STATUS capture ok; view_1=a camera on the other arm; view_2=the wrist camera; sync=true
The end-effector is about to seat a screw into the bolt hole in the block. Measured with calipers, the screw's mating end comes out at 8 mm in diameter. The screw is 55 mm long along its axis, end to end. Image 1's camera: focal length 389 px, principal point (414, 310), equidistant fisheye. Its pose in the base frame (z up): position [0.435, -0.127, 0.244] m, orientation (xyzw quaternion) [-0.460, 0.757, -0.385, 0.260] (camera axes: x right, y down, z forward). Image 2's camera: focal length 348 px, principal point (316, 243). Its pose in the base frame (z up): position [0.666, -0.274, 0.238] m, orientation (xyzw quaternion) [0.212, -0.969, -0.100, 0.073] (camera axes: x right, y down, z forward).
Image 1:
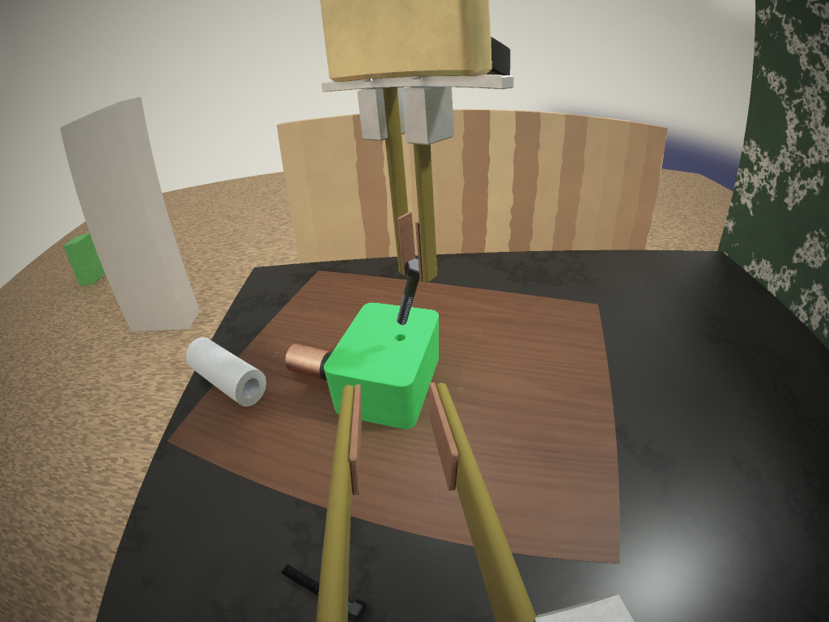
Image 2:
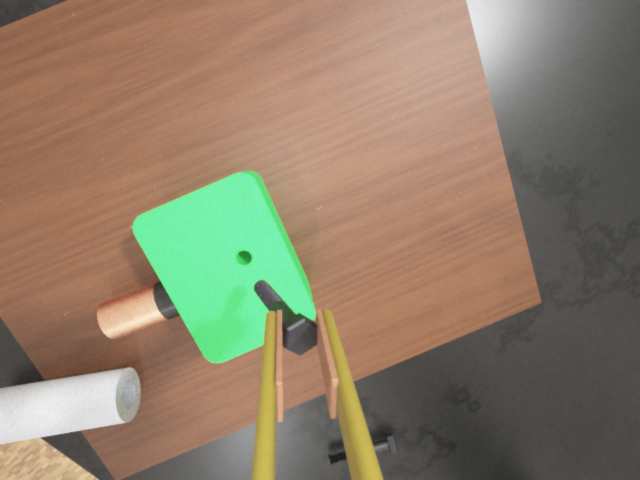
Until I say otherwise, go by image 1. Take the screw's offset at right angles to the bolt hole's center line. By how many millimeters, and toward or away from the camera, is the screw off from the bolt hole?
13.0 mm toward the camera.
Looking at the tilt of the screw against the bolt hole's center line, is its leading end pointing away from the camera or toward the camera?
away
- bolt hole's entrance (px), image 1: (399, 336)
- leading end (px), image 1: (401, 321)
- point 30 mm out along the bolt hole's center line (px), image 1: (397, 305)
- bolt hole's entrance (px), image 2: (243, 258)
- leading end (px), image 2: (261, 286)
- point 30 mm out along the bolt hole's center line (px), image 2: (237, 275)
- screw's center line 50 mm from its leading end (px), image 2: (297, 331)
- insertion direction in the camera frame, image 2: [-0.10, -0.22, 0.97]
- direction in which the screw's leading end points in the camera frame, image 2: [-0.41, -0.21, 0.89]
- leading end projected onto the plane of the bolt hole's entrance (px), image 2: (263, 271)
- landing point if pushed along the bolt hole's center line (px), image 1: (403, 346)
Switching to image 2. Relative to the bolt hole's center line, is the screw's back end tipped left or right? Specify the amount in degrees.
right, 18°
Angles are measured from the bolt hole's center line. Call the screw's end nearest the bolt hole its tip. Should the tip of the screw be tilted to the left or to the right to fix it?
The tip should be tilted to the right.
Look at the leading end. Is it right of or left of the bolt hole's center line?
right
